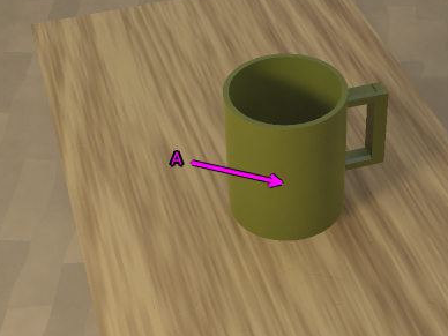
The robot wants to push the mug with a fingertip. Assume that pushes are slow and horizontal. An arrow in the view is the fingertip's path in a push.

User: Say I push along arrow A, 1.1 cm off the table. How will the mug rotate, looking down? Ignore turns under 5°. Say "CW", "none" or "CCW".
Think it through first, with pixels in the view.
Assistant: The push goes from [193, 162] to [280, 182].
In the view, it goes mostly right.
The center of mass is at [295, 152]. Projected to the push's height, it's at [295, 185].
The push's line passes through the center of mass.
Pushing right, through the center of mass, slides it with almost no turn.
Answer: none
